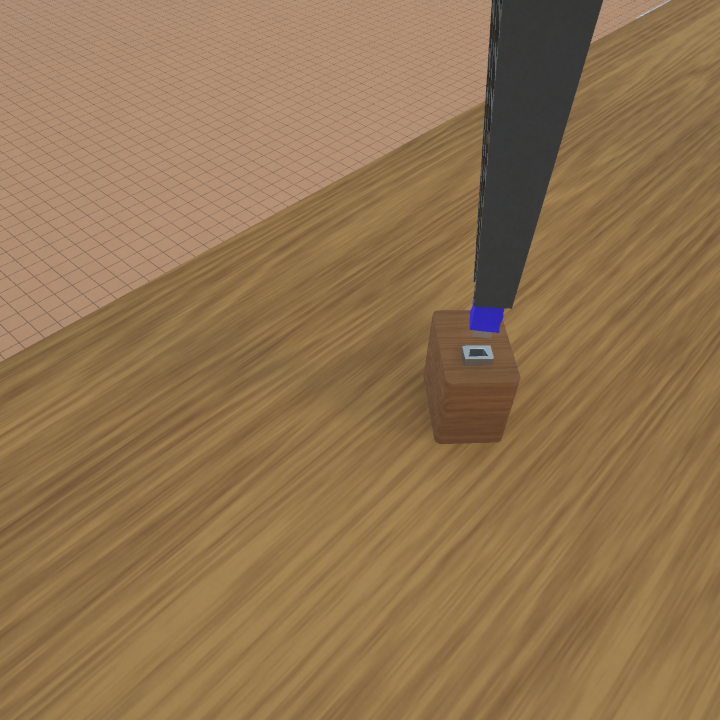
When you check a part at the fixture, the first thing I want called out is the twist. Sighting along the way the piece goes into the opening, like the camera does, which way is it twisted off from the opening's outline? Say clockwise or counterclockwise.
clockwise

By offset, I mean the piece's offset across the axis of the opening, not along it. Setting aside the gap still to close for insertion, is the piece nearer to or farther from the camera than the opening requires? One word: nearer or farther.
nearer

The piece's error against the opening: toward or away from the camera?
Toward
